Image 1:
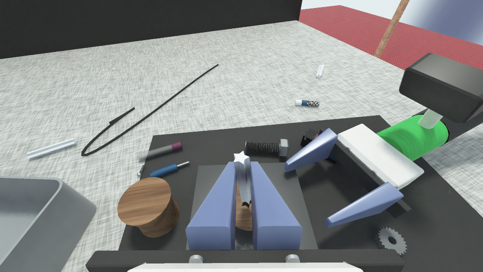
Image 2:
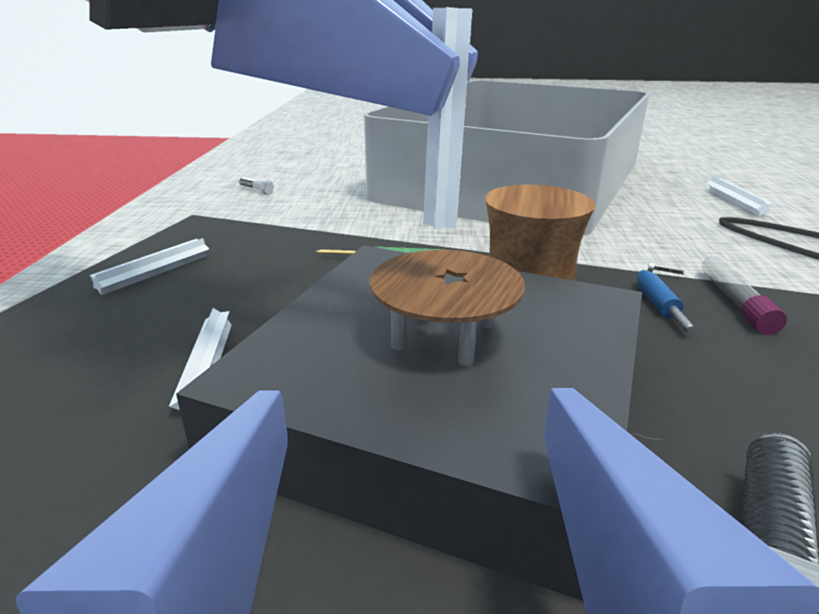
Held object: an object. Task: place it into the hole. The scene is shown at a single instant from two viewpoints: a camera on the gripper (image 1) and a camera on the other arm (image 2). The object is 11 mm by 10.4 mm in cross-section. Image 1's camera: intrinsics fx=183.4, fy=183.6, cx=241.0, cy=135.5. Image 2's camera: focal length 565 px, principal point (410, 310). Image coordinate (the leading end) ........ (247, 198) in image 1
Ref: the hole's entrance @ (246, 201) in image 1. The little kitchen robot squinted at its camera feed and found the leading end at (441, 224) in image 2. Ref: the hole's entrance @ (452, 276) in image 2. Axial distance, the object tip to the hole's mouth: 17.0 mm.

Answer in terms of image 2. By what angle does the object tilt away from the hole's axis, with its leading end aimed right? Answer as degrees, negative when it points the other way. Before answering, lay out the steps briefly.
Leading end at (441, 224)
50 mm back along its center line: (452, 48)
If it were straight, that would be at (447, 48)
The difference has a component of 4.1 px right
At about 3.68 px/mm, that's 4.1 / 3.68 = 1.1 mm
Its back end leans asin(1.1 / 50) = 1° that way, so its leading end points left
Answer: -1
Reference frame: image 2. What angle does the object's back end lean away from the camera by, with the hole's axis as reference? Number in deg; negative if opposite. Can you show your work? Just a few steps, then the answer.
If it were straight, the object would be seen about 70° from end-on
It's seen about 74° from end-on
Its back end leans 74 - 70 = 4° farther from the camera, so its leading end points closer to the camera
Answer: 4
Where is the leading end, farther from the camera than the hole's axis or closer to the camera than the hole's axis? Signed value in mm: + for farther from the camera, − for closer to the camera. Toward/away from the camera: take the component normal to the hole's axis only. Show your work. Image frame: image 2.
Image 2: leading end at (441, 224), hole at (452, 276)
Image 1: leading end at (247, 198), hole at (246, 201)
Let g be the gap along the axis, d the offset away from image 2's camera, and s the offset to the right in image 2
s ≈ -4.2 mm
In image 2 it looks 15.9 mm out along the axis: 0.9 g + 0.43 d + 0.01 s = 15.9
In image 1 it looks 0.3 mm across the axis (right is positive): -0.93 d - 0.38 s = 0.3
Solving: g = 17.0 mm, d = 1.4 mm
Answer: 1.4
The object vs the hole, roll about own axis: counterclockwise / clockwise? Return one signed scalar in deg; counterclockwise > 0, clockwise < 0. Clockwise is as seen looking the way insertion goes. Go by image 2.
-2
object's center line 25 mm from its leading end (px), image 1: (244, 184)
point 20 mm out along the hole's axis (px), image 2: (455, 217)
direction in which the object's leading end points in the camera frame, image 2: [-0.03, 0.91, 0.42]
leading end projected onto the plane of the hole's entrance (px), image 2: (439, 274)
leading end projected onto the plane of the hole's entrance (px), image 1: (246, 206)
